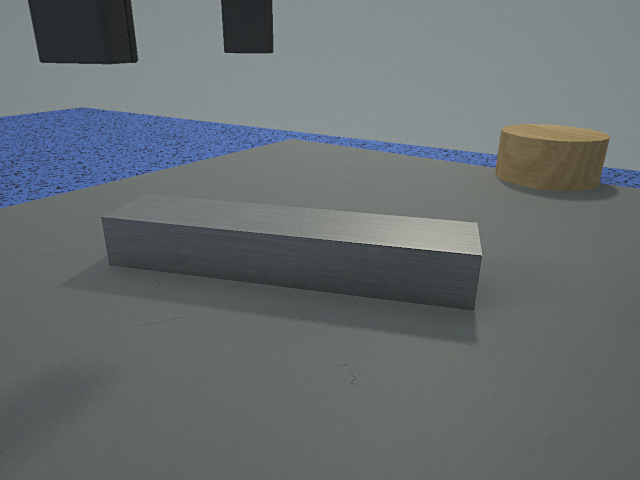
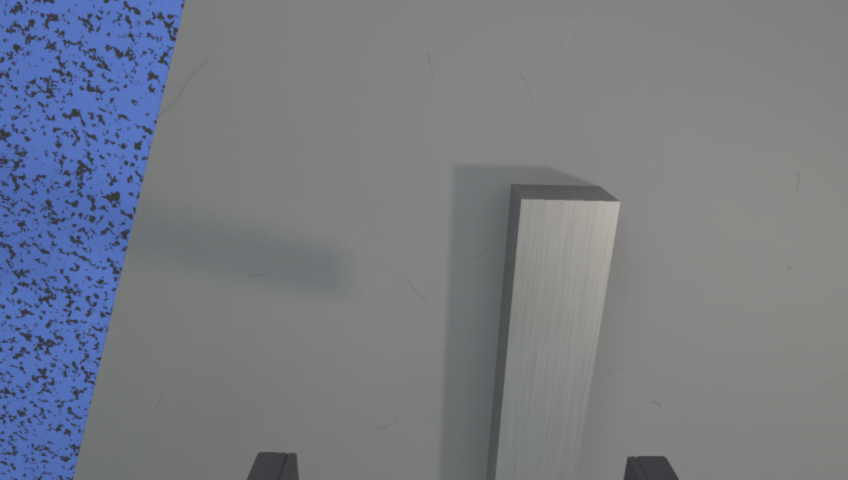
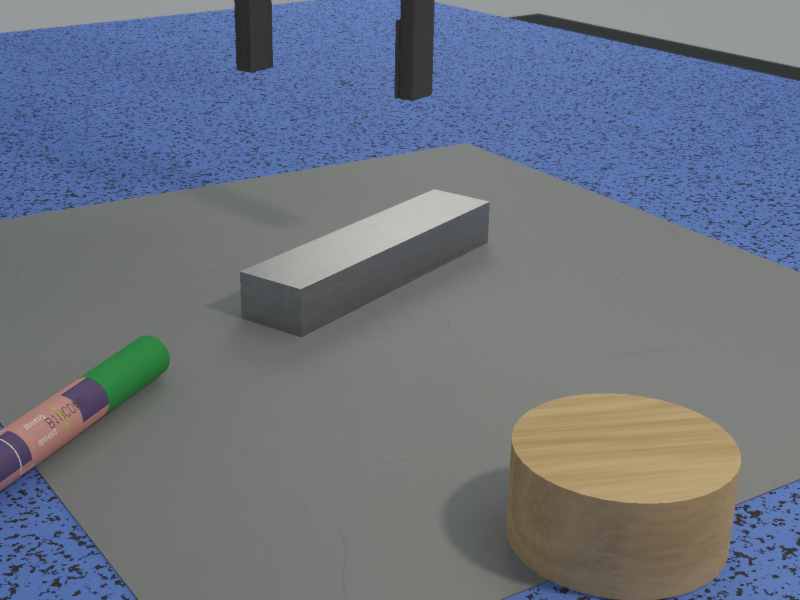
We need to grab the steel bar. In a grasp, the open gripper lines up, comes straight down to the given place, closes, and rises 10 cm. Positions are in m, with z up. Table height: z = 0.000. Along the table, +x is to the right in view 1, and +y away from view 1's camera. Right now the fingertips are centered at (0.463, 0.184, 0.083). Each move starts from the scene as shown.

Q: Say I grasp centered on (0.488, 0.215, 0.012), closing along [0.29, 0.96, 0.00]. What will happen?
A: It's held firmly, and lifts cleanly.

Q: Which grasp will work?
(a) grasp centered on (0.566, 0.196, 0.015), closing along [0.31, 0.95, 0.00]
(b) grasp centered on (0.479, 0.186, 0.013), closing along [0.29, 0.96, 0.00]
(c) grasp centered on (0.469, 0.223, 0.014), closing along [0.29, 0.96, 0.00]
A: (c)

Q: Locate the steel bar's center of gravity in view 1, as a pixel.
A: (288, 244)

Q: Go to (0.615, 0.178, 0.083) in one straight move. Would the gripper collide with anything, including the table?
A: No.

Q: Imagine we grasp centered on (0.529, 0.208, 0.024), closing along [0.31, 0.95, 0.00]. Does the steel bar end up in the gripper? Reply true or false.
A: false

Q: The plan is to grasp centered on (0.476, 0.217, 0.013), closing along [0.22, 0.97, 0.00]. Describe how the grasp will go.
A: It's held firmly, and lifts cleanly.
